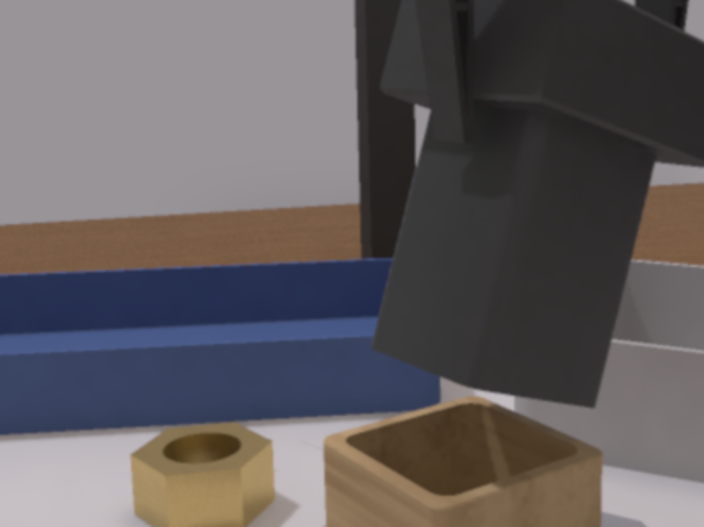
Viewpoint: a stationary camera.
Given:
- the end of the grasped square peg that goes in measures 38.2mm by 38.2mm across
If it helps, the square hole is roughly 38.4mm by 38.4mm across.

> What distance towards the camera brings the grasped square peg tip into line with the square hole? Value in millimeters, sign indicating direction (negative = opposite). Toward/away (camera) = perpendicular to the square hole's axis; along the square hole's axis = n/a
4.0
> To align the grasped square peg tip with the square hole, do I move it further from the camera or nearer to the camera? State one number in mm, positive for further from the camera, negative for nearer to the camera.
-4.0
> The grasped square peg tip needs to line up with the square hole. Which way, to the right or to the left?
Left
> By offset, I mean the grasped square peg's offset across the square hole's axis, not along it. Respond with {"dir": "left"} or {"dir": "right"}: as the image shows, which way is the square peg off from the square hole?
{"dir": "right"}
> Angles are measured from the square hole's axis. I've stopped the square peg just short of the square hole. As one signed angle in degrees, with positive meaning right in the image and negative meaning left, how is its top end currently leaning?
14.4°
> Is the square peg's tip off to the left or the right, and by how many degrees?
The left, 14.4°
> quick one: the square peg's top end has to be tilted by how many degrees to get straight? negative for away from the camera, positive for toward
+13.2°
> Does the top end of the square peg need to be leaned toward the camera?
Yes
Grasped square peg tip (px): [481, 377]
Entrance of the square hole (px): [460, 444]
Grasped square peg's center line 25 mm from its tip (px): [508, 266]
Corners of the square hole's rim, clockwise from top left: [338, 438], [473, 400], [586, 450], [442, 500]
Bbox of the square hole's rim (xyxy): [338, 400, 586, 500]
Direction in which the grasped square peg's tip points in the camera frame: [-0.24, 0.97, -0.03]
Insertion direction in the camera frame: [0.02, 0.98, 0.18]
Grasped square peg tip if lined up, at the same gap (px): [459, 383]
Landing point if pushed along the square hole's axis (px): [481, 437]
